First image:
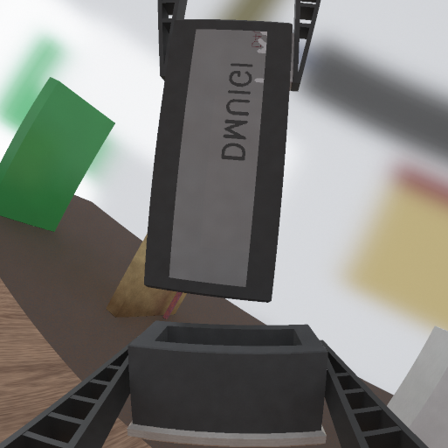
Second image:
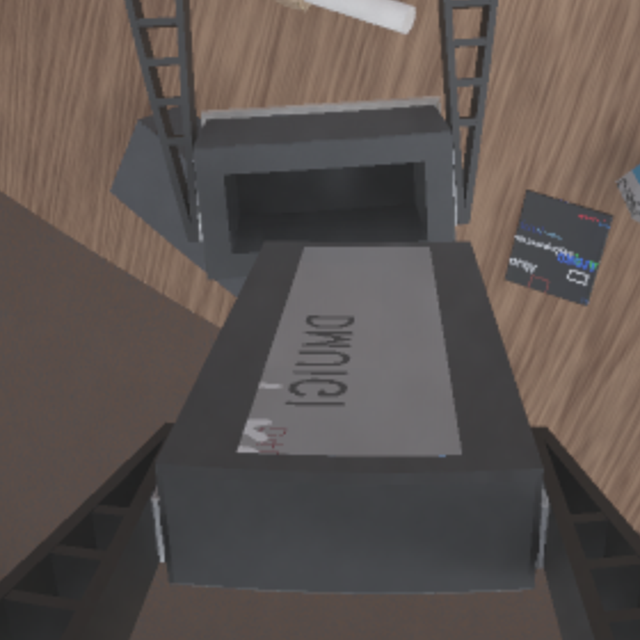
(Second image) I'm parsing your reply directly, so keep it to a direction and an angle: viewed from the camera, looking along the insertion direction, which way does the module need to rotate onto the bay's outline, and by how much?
counterclockwise 3°

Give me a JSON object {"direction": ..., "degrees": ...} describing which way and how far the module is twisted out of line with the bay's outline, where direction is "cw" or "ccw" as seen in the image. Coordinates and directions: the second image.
{"direction": "cw", "degrees": 3}

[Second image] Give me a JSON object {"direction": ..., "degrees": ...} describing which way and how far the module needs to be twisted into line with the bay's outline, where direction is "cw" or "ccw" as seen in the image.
{"direction": "ccw", "degrees": 3}

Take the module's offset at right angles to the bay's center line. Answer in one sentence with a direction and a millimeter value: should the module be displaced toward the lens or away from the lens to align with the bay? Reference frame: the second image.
It should be displaced 13 mm toward the lens.

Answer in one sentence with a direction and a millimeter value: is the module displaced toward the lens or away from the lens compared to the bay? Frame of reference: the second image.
It is displaced 13 mm away from the lens.

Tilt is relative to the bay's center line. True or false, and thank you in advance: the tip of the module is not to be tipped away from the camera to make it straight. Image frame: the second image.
True

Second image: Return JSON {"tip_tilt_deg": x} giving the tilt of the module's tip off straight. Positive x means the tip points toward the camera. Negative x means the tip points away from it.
{"tip_tilt_deg": -6}

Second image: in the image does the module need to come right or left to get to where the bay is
left

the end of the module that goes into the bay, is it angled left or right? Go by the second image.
right
